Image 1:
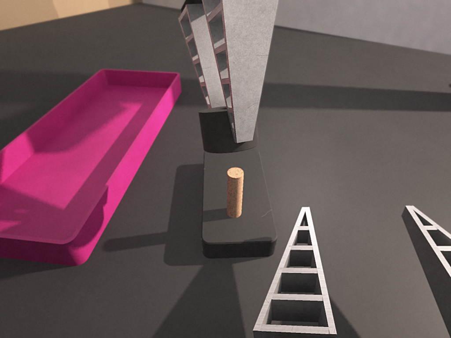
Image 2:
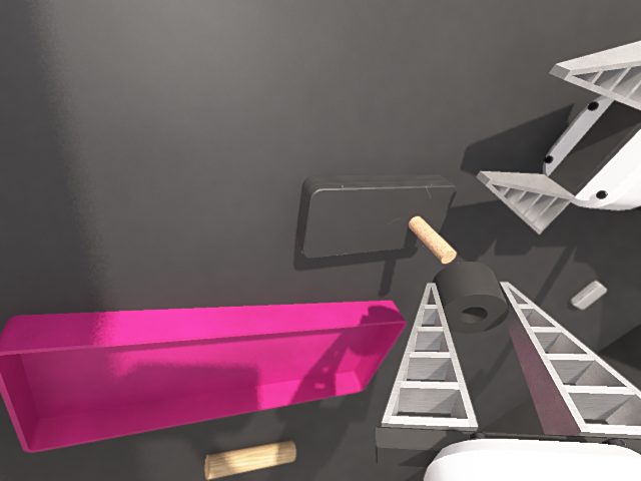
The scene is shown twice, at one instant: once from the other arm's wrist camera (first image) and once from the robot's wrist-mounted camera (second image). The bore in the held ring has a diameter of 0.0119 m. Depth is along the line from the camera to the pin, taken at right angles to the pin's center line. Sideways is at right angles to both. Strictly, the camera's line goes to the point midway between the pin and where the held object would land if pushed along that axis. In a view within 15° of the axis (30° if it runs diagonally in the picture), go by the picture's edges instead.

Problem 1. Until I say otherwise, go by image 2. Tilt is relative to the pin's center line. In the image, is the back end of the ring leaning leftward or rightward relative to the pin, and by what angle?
Leftward, 19°

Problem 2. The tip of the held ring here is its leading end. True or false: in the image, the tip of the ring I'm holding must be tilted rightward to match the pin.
False

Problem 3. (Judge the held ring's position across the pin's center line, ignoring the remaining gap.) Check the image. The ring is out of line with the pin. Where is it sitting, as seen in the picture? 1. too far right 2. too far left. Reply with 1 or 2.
2

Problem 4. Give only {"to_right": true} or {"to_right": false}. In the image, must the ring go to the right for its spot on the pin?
{"to_right": true}

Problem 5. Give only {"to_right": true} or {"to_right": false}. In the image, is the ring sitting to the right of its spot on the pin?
{"to_right": false}
